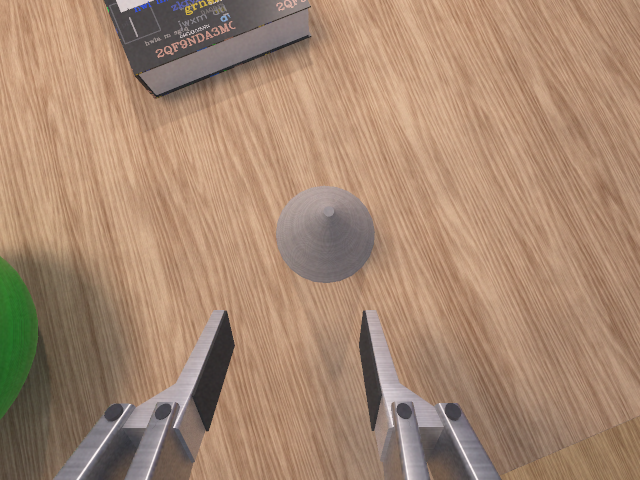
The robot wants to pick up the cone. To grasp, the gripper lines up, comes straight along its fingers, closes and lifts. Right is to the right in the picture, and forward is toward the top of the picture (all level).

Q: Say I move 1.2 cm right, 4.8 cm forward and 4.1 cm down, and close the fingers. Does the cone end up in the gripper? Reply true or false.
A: false

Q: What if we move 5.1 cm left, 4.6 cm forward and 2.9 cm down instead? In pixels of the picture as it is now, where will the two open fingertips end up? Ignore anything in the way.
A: (164, 240) and (266, 241)

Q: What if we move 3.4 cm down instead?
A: (248, 319) and (351, 319)

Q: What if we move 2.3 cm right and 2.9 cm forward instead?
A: (281, 266) and (405, 266)

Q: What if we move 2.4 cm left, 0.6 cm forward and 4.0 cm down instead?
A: (213, 307) and (312, 307)
